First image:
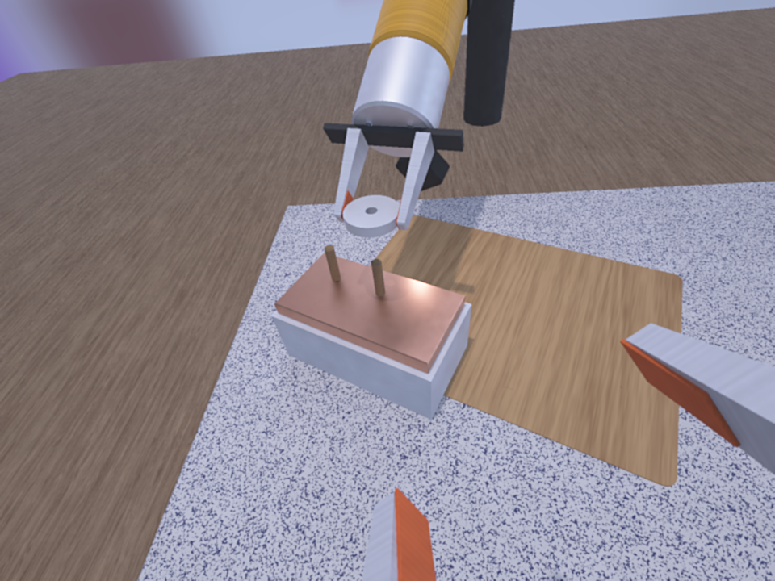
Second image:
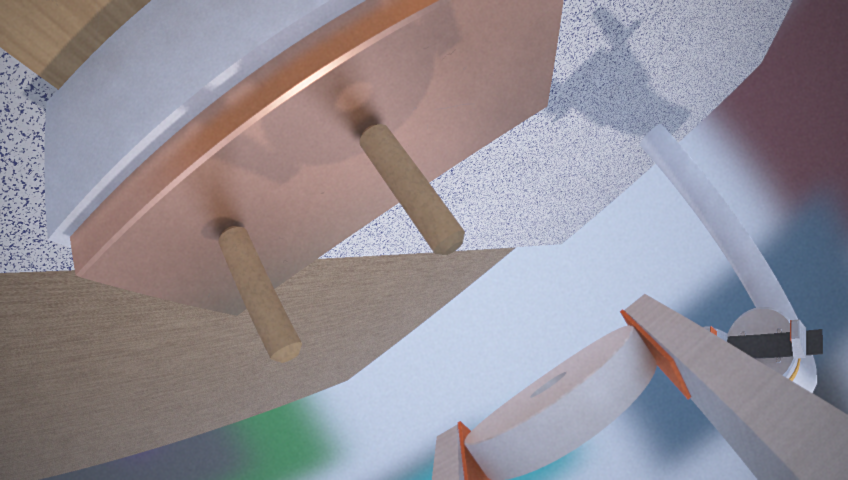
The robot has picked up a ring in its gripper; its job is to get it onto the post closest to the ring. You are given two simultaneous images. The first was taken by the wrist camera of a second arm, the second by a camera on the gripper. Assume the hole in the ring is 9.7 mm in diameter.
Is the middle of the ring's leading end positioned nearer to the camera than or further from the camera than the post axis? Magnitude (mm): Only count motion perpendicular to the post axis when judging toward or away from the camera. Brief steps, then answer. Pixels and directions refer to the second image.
The second image: leading end at x=548, y=384, post at x=453, y=248
The first image: leading end at x=372, y=220, post at x=376, y=260
Let g be the gap along the axis, d the offset away from the second image's camera, and s the offset to the right in the second image
s ≈ 0.0 mm
In the second image it looks 36.2 mm out along the axis: 0.97 g + 0.26 d = 36.2
In the first image it looks 31.2 mm out along the axis: 0.76 g - 0.55 d - 0.33 s = 31.2
Solving: g = 38.3 mm, d = -3.8 mm
Answer: Nearer, 3.8 mm

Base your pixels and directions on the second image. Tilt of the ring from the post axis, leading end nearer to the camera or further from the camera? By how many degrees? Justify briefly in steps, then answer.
If it were straight, the ring would be seen about 98° from end-on
It's seen about 98° from end-on
Its rear end leans 98 - 98 = 0°
Answer: 0 degrees
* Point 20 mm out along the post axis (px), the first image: x=373, y=241
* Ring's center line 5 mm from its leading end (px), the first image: x=372, y=215
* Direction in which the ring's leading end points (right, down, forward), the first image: [0.08, 0.70, 0.70]
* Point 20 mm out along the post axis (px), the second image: x=502, y=317
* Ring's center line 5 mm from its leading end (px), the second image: x=560, y=402
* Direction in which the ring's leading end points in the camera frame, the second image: [-0.54, -0.78, 0.31]
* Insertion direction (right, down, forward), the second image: [-0.54, -0.78, 0.31]
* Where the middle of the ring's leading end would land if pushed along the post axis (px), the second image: x=451, y=245
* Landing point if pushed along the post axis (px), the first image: x=377, y=258

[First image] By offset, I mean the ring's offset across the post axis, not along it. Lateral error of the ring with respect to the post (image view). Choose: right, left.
Right

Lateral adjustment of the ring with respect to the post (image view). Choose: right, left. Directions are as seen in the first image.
Left
